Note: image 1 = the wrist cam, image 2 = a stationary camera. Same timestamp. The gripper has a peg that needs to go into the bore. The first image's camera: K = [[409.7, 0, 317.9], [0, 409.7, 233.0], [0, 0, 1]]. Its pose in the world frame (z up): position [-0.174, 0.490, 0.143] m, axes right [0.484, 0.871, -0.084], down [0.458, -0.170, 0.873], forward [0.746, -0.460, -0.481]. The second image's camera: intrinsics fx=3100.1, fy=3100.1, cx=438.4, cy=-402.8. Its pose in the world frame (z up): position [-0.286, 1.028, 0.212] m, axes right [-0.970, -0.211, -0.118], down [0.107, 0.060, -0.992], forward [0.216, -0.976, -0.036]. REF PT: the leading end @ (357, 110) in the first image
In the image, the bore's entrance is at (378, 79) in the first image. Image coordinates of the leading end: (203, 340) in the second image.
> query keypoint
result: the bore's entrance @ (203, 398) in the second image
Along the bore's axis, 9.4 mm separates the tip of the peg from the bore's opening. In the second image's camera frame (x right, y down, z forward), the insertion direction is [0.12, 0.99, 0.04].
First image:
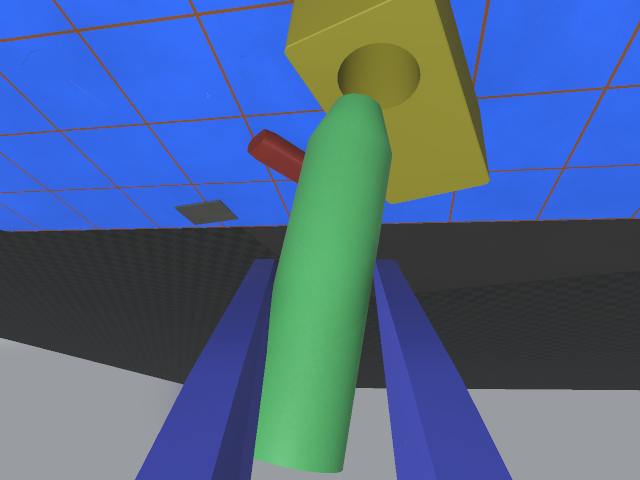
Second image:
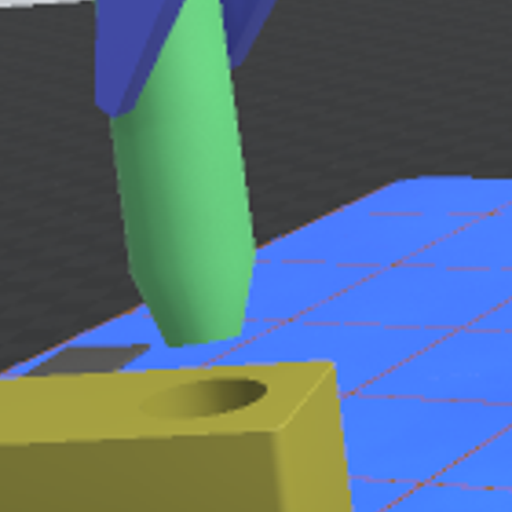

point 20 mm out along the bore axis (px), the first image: (377, 128)
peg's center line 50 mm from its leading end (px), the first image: (326, 265)
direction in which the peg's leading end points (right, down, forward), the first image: [0.20, -0.92, 0.34]
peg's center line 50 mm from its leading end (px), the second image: (168, 87)
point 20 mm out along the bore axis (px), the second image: (191, 297)
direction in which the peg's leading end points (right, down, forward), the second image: [0.15, 0.98, -0.15]
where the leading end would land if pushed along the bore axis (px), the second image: (209, 387)
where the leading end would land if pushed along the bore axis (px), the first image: (358, 88)
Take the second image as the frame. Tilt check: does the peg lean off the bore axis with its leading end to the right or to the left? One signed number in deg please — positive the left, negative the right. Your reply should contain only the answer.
-1
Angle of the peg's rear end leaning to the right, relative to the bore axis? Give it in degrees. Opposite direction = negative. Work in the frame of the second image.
-1
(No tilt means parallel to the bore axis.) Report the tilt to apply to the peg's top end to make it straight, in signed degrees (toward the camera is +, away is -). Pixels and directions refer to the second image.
+11°
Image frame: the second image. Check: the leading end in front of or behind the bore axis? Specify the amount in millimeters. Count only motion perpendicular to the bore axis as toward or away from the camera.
behind, 6.7 mm
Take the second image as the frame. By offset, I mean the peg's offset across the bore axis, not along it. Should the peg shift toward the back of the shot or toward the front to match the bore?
Toward the front
